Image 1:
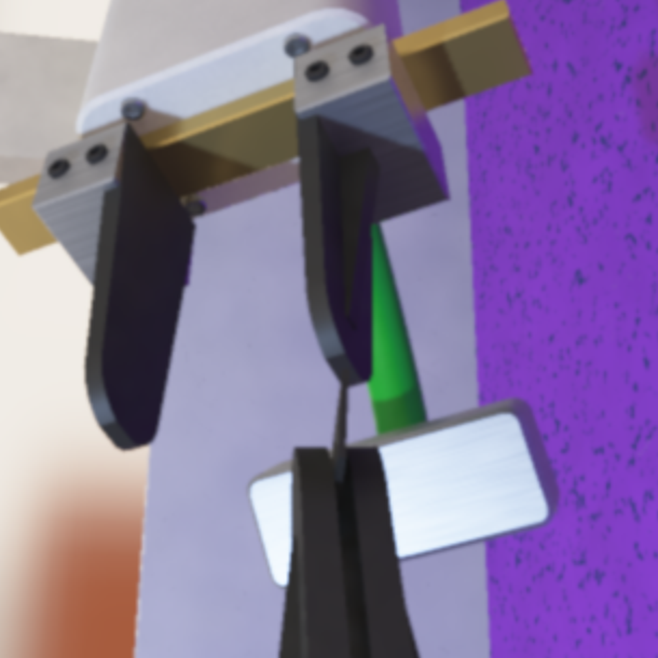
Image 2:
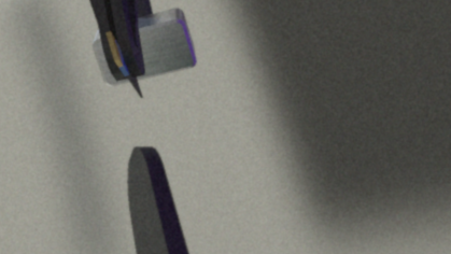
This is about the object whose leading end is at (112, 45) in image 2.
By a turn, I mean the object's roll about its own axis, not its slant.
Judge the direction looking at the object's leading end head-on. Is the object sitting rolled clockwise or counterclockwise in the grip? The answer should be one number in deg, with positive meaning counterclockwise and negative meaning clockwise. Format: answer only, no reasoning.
7
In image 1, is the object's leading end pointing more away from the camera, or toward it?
away
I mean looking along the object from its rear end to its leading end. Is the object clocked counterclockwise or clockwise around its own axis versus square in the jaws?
clockwise
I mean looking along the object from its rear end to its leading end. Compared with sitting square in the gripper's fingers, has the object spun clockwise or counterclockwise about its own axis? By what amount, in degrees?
clockwise, 7°
